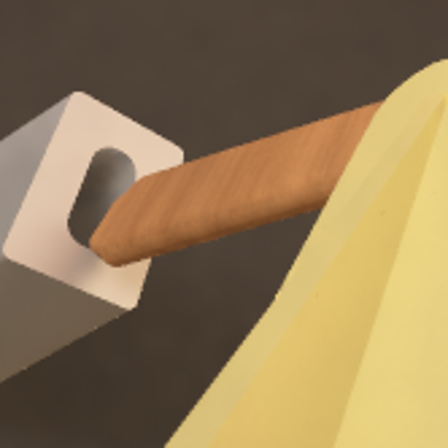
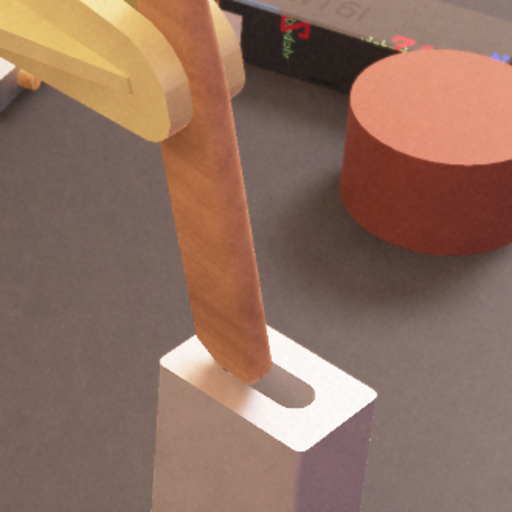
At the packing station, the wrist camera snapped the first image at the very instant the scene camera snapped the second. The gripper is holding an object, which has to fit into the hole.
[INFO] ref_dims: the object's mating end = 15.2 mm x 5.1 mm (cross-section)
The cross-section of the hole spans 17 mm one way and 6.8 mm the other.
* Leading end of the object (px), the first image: (110, 226)
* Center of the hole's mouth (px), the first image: (103, 196)
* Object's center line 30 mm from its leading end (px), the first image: (290, 172)
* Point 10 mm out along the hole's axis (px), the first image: (151, 167)
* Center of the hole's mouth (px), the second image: (267, 377)
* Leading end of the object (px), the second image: (237, 367)
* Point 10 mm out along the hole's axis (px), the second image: (272, 327)
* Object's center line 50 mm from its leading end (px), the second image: (193, 115)
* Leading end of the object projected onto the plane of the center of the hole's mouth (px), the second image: (236, 370)
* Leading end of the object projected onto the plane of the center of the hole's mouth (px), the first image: (107, 228)
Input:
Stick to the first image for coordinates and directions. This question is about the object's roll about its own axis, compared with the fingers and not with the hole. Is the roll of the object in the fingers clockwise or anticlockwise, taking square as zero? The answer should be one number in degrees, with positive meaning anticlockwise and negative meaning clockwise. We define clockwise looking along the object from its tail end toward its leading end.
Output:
0
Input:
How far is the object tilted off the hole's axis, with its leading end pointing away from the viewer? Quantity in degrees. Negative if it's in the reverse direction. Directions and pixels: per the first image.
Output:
-1
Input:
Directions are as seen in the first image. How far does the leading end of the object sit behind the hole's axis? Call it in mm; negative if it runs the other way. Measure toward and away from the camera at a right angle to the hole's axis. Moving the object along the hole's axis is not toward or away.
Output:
-2.7
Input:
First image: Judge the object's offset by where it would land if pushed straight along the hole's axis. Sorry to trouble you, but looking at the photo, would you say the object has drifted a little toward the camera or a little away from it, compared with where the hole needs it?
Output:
toward
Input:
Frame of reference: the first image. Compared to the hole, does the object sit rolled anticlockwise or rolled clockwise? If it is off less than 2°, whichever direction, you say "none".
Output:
Clockwise
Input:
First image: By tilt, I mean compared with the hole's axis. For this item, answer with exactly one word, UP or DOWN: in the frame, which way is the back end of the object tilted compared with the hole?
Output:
DOWN
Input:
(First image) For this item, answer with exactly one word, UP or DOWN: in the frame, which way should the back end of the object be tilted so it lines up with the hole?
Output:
UP
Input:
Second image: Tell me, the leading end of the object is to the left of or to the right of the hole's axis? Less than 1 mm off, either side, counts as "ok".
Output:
Left
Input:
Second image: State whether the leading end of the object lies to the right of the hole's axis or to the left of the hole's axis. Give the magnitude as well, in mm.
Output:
Left, 4.8 mm
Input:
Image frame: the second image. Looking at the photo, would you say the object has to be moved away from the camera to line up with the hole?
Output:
No
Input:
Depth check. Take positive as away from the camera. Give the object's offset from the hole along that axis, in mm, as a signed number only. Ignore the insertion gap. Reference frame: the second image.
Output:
+1.1
